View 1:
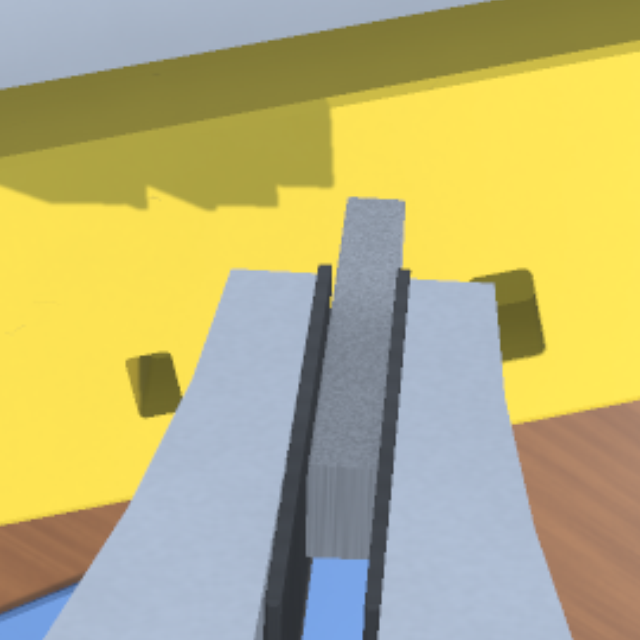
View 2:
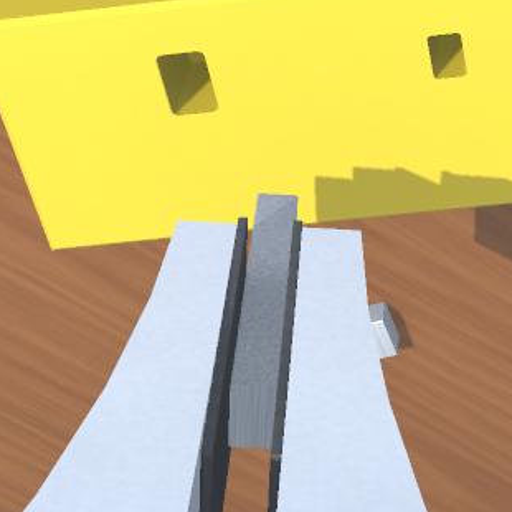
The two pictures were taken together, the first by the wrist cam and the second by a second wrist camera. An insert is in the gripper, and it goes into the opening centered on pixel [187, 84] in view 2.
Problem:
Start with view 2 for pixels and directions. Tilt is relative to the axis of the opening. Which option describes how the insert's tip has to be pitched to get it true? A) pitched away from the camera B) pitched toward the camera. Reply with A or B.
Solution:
B
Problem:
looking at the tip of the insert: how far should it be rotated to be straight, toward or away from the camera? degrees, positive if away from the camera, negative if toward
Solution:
-8°
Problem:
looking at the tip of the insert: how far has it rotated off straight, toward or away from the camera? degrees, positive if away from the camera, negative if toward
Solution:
+8°
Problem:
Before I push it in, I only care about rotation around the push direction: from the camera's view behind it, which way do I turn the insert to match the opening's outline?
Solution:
Counterclockwise
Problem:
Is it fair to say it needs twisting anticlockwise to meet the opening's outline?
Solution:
Yes
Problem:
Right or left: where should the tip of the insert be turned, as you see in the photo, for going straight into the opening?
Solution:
right
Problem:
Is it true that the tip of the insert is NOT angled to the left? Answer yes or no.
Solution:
no
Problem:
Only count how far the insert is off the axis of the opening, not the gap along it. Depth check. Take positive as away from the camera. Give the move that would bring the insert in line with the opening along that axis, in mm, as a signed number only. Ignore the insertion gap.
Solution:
-8.4
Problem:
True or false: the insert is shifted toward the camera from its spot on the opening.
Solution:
False
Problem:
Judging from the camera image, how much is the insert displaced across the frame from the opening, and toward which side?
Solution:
13.7 mm toward the right
